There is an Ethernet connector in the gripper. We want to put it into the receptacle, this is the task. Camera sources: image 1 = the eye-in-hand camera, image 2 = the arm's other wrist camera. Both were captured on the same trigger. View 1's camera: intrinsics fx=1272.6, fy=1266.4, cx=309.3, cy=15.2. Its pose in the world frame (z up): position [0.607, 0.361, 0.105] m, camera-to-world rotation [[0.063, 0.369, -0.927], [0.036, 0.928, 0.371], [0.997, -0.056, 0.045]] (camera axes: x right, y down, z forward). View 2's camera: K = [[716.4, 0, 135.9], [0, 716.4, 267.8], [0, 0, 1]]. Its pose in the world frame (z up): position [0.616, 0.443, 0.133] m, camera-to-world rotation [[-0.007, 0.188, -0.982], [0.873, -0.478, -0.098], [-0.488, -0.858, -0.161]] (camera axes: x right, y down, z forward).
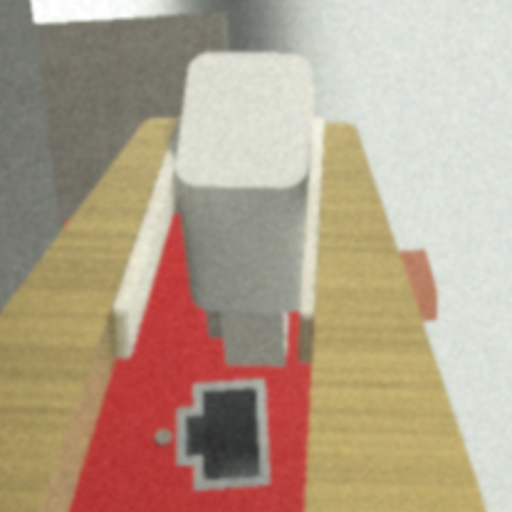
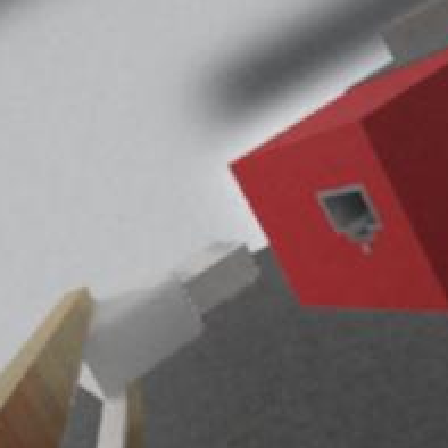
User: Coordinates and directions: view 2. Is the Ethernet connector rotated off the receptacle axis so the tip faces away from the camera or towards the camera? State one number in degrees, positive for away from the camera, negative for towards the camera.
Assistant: -0.8
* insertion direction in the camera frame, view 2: [0.80, -0.51, 0.31]

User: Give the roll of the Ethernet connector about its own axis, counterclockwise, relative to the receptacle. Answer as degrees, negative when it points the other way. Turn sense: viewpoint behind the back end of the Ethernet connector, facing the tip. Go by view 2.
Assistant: -5.9

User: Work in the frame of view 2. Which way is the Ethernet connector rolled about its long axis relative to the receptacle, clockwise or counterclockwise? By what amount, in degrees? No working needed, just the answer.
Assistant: 5.9 deg clockwise
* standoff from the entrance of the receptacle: 26 mm
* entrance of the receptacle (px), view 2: (348, 209)
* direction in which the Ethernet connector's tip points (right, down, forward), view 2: [0.80, -0.51, 0.30]
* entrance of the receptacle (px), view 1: (230, 432)
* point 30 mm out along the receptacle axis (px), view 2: (232, 289)
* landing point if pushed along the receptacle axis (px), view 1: (266, 424)
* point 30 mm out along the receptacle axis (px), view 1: (216, 309)
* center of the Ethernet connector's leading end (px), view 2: (237, 256)
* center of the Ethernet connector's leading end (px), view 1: (259, 321)
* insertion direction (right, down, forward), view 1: [0.01, 0.69, 0.72]
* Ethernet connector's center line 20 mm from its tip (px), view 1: (252, 217)
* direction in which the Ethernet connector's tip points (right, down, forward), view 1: [0.01, 0.71, 0.71]
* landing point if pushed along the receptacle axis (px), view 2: (335, 189)
